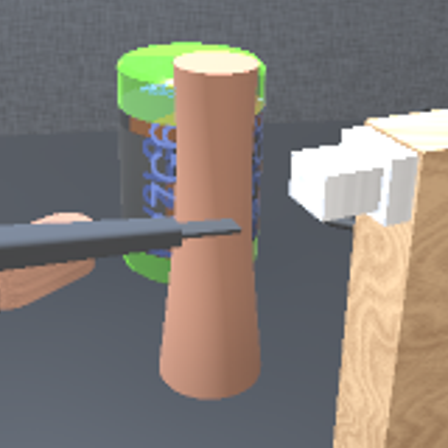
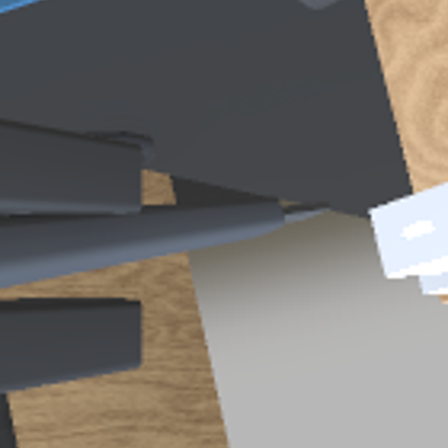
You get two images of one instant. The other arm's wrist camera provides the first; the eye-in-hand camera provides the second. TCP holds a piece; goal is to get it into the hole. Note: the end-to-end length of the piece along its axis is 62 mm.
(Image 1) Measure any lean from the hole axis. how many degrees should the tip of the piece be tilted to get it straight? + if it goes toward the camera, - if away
+3°
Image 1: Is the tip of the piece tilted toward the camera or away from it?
away
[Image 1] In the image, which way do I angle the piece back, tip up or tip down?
Tip up
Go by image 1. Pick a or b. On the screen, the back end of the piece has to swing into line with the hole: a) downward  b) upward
a
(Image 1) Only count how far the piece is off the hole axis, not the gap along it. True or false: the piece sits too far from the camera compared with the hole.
False
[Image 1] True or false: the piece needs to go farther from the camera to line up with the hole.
True
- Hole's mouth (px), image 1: (306, 186)
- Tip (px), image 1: (236, 226)
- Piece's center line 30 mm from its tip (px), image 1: (42, 244)
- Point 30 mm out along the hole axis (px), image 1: (133, 215)
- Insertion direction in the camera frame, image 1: [0.90, -0.13, 0.41]
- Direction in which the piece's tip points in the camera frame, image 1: [0.89, -0.04, 0.45]
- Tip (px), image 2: (316, 209)
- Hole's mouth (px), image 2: (416, 229)
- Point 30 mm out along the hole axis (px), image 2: (262, 226)
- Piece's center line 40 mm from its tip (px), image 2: (71, 243)
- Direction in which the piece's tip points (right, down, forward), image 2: [0.59, -0.10, 0.80]
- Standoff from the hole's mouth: 14.4 mm
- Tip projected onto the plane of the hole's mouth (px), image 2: (385, 212)
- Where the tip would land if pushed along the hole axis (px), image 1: (316, 211)
